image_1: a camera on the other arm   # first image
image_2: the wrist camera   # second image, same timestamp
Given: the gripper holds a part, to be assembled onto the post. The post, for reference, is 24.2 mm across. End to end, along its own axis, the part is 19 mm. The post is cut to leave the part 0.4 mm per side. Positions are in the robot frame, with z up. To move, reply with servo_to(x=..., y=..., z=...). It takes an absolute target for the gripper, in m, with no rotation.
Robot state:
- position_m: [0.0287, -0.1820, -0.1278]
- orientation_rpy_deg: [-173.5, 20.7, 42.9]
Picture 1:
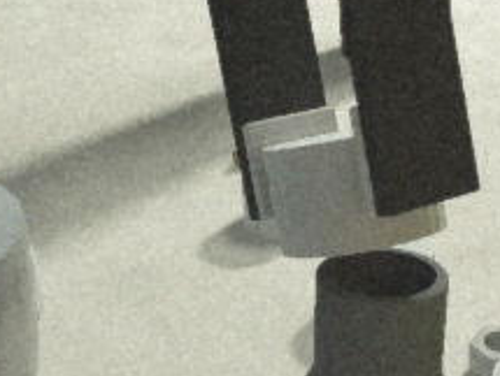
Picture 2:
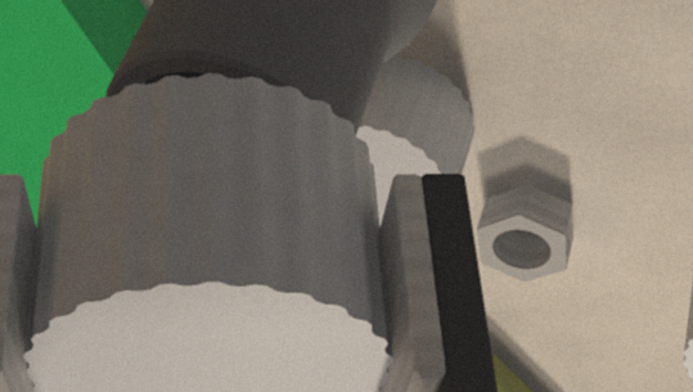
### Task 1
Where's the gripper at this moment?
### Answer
[0.0287, -0.1820, -0.1278]
